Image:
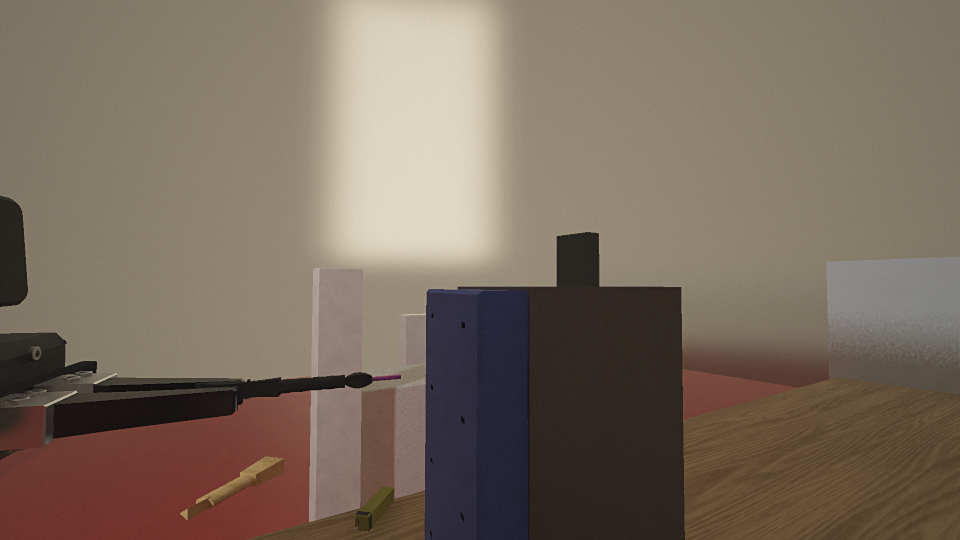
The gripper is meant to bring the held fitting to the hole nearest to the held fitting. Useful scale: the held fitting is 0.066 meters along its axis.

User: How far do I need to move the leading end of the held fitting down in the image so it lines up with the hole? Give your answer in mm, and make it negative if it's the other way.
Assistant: 5
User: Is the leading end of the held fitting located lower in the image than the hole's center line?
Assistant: No
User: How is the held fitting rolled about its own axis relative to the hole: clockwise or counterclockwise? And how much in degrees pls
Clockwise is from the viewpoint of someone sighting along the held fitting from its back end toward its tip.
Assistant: Can't tell exactly from this view: somewhere between 1 degree clockwise and 42 degrees counterclockwise. A closer look or another angle would help.
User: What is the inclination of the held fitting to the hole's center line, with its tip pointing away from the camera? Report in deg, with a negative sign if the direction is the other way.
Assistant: -2
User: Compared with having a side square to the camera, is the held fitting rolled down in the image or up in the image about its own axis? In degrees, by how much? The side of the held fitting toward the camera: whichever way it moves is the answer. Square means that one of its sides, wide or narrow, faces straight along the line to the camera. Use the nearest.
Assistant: Can't tell exactly from this view: probably between 15 degrees up and 29 degrees down. I'd look again from closer, or from another side.
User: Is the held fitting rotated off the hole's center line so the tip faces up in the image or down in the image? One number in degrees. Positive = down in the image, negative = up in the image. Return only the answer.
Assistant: -2
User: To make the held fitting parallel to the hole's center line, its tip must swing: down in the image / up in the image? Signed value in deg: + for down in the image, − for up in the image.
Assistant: 2
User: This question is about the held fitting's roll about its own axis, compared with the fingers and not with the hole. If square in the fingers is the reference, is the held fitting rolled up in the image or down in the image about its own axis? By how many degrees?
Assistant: Hard to tell from this view: somewhere between 41 degrees up and 3 degrees down. I'd look again from closer, or from another side.
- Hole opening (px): (432, 387)
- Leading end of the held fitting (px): (400, 376)
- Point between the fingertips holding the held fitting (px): (240, 395)
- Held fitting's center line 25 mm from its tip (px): (332, 382)
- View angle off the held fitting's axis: 84 degrees
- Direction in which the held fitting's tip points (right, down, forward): [0.96, -0.02, 0.28]
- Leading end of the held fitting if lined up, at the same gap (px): (402, 389)
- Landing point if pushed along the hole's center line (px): (429, 374)
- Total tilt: 2 degrees
